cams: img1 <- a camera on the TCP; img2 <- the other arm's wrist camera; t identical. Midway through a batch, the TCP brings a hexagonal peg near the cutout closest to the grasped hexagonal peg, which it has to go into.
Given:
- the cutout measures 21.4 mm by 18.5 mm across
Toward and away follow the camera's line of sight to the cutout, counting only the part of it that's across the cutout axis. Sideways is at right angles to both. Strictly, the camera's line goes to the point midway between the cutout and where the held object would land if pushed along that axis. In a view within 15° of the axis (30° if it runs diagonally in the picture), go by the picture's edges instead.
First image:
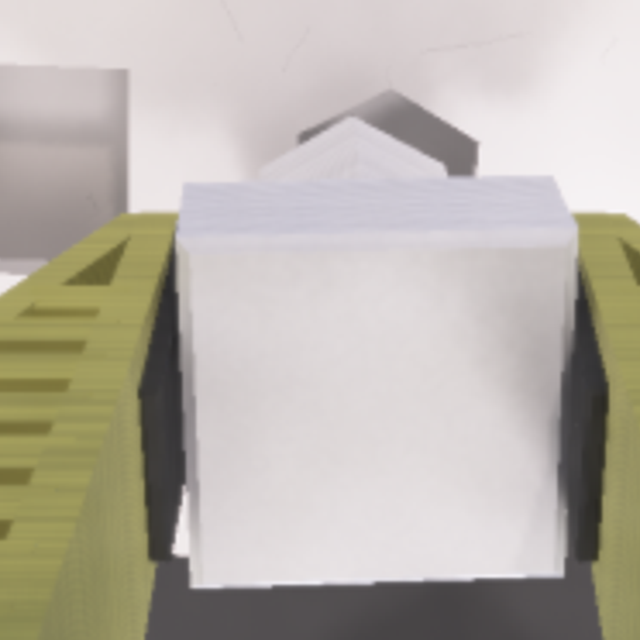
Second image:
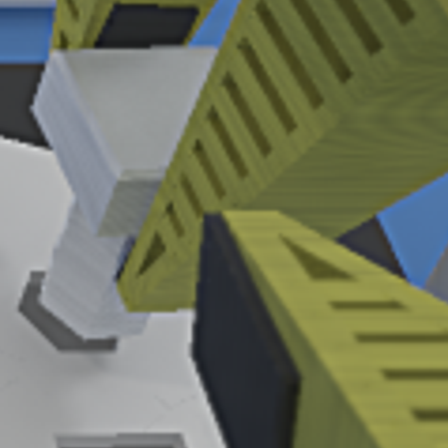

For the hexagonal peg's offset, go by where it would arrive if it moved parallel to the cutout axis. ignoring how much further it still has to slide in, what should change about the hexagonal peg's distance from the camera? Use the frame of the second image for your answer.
make it farther
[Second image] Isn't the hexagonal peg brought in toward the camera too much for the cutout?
Yes
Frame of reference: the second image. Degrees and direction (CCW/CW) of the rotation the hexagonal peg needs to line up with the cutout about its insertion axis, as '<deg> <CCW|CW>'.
3.0 CW
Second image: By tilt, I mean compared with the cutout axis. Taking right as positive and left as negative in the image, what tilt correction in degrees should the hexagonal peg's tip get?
-3.6°
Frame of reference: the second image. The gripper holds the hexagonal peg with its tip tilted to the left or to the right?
The tip is tilted to the right.
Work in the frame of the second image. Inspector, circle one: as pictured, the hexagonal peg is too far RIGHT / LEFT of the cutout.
Right
